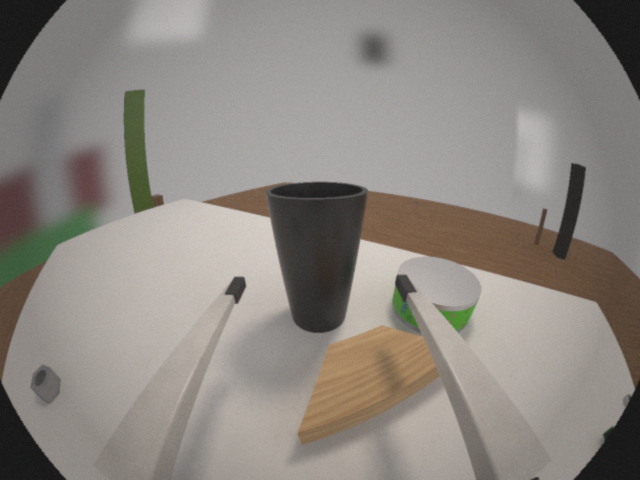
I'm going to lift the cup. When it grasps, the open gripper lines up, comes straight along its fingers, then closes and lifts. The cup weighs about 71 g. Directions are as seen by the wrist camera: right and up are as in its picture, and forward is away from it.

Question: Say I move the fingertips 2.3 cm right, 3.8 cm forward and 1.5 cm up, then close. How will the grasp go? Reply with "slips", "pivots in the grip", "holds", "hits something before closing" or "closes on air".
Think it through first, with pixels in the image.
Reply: Open fingertips: (292, 252) and (406, 250)
Their height above the table: 6.8 cm
Way in: a finger hits the cup at (288, 259).
Answer: hits something before closing
